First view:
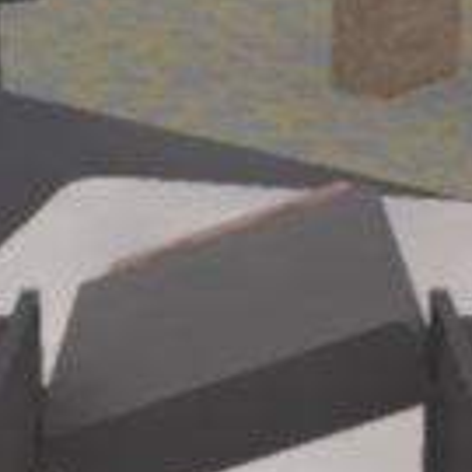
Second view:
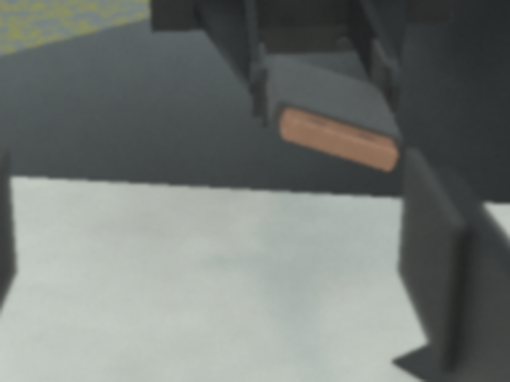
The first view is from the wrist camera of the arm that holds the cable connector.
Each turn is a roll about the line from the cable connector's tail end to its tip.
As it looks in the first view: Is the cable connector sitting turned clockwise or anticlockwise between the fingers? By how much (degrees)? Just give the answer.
20° anticlockwise
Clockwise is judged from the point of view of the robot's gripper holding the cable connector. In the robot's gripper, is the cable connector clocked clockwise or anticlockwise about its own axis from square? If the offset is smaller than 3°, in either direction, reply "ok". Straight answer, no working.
Anticlockwise
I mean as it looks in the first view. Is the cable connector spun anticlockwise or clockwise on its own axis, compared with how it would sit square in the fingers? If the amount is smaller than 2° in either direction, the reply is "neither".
Anticlockwise
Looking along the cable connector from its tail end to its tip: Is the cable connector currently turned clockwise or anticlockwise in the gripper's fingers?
Anticlockwise
